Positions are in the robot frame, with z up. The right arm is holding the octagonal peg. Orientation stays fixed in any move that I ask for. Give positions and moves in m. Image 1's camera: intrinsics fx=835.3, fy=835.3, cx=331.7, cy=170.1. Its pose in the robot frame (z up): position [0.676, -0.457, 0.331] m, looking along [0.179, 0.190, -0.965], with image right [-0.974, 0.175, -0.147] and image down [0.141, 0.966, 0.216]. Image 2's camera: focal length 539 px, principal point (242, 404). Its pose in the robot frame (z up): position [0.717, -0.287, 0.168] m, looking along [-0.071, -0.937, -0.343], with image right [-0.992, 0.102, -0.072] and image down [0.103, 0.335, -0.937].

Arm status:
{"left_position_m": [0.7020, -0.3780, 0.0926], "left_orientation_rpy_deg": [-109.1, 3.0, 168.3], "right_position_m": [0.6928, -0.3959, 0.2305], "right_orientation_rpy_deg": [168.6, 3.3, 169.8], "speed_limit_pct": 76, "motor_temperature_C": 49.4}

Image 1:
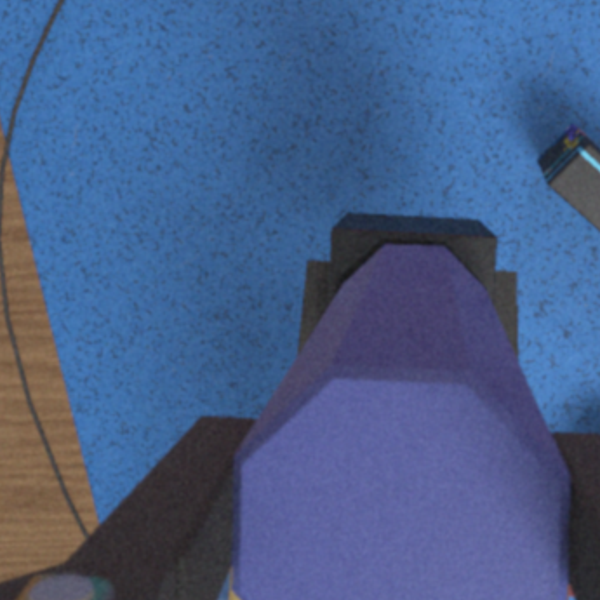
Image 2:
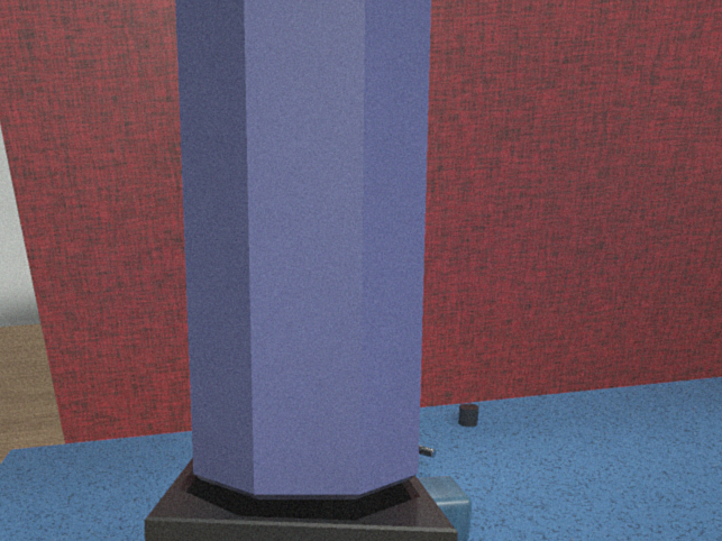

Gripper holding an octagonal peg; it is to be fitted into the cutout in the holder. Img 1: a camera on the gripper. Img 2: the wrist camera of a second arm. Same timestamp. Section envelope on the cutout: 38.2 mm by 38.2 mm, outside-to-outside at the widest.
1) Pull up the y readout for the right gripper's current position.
-0.3959 m
